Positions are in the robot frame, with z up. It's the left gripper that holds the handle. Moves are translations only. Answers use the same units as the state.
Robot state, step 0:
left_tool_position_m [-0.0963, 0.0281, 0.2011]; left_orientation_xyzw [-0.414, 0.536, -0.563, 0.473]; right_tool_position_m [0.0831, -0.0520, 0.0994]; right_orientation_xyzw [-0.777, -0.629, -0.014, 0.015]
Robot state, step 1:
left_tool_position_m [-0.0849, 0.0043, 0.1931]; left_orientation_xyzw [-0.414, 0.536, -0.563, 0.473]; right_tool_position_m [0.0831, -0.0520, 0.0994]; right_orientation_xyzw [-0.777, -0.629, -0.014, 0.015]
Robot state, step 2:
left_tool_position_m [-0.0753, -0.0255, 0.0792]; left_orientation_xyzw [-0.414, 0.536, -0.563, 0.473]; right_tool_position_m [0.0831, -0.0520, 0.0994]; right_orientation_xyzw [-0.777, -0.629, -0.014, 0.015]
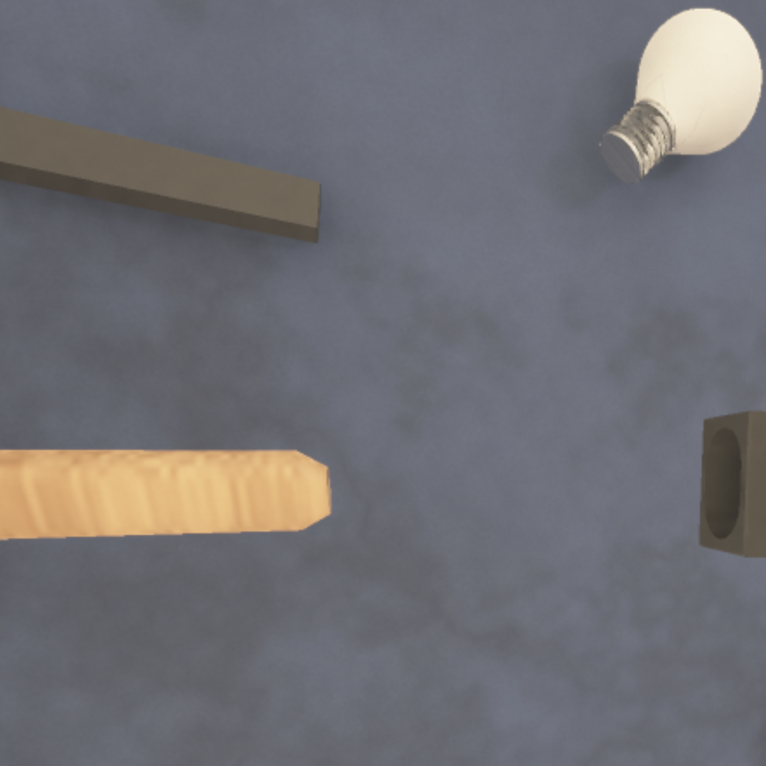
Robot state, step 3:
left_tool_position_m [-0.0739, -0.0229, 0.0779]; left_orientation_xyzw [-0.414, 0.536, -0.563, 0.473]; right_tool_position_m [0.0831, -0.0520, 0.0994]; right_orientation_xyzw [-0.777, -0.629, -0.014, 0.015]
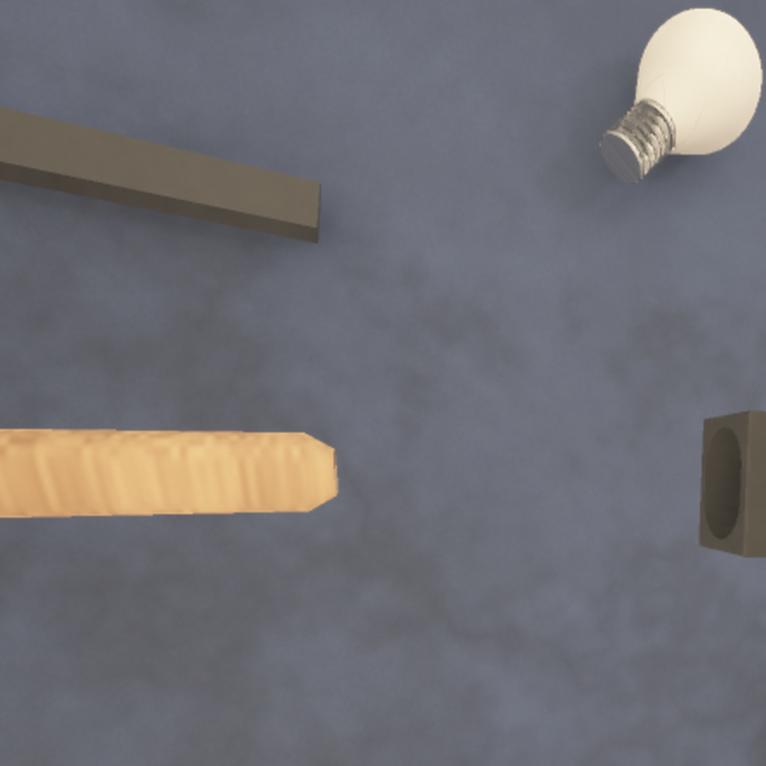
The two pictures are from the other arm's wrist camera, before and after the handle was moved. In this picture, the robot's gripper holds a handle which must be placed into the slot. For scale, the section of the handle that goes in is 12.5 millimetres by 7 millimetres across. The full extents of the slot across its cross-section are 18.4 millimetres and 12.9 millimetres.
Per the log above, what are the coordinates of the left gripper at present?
[-0.0739, -0.0229, 0.0779]
